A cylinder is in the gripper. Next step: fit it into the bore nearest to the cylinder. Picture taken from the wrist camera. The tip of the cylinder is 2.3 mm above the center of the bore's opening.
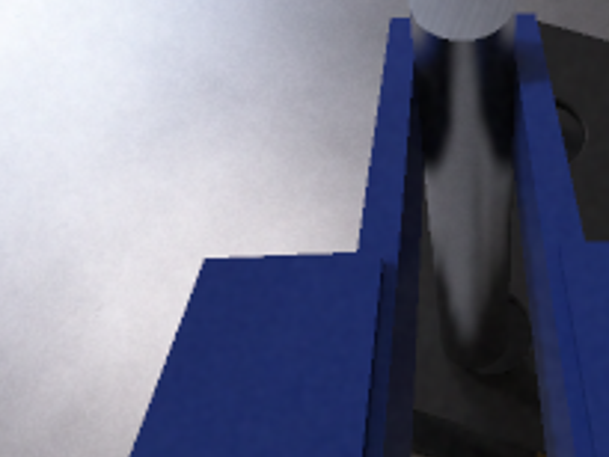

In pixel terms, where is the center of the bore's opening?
x=491, y=331

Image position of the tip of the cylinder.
x=474, y=335

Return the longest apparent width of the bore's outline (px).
83

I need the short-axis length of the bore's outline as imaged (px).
80

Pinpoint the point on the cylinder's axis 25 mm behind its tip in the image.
x=471, y=264

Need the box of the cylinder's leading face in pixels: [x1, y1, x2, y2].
[439, 302, 508, 368]

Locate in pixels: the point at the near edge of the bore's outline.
x=482, y=372

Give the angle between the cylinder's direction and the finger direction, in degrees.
57.6

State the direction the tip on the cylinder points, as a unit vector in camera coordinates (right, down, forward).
[0.00, 0.64, 0.77]

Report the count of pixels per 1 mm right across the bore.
6.1

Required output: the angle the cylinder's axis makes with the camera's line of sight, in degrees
23.1

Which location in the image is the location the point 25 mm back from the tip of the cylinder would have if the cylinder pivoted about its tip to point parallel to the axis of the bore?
x=485, y=282

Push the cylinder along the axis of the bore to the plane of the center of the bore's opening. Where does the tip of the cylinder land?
x=473, y=339

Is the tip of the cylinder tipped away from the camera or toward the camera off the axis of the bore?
Toward

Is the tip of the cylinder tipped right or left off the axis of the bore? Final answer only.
Right

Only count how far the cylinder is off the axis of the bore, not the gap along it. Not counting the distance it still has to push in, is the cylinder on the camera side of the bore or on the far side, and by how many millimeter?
On the camera side, 2 mm.

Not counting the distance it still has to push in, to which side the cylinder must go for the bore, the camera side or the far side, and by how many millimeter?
To the far side, 2 mm.
